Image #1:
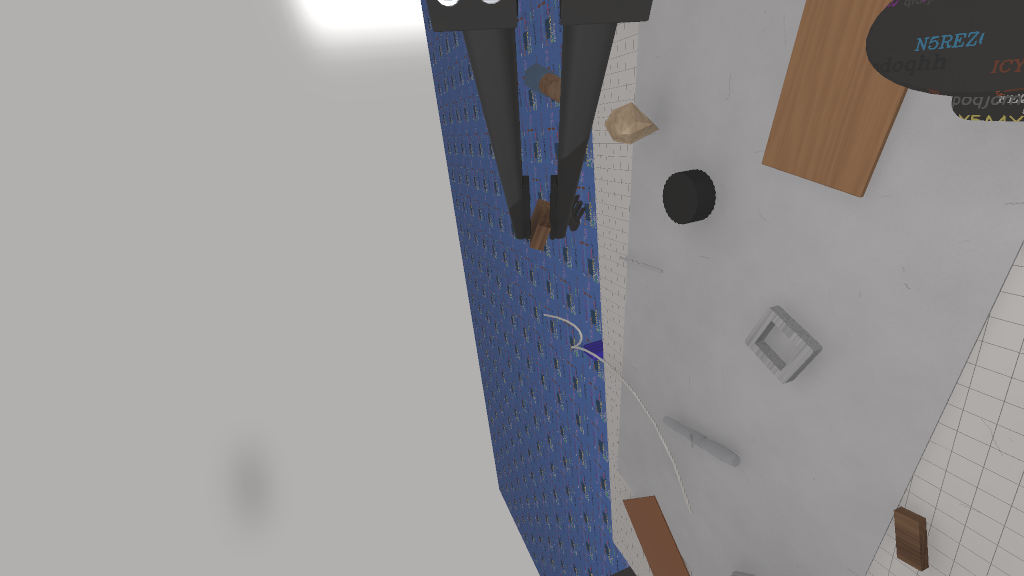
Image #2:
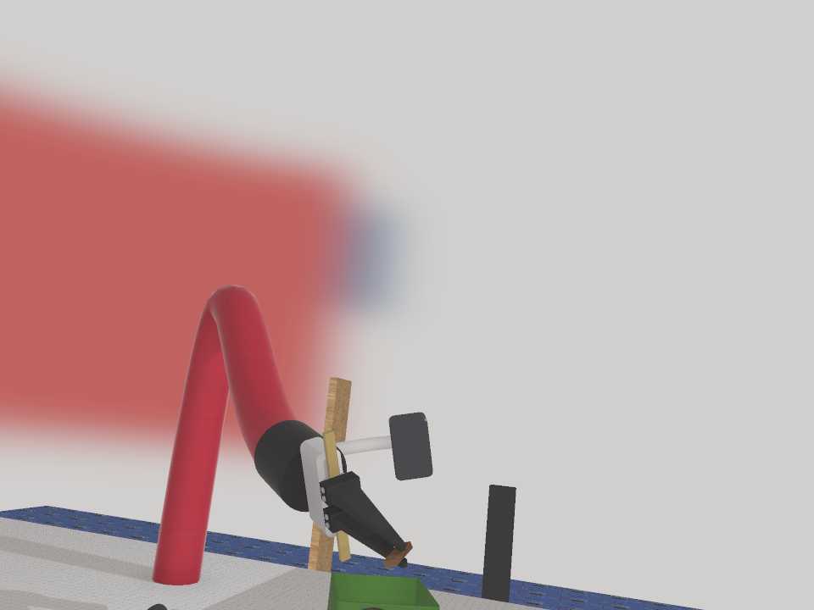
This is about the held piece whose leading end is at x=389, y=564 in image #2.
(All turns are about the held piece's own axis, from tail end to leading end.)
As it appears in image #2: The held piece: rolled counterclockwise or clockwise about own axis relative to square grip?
counterclockwise

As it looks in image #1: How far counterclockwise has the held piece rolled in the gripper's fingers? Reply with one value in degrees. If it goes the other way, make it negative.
-19
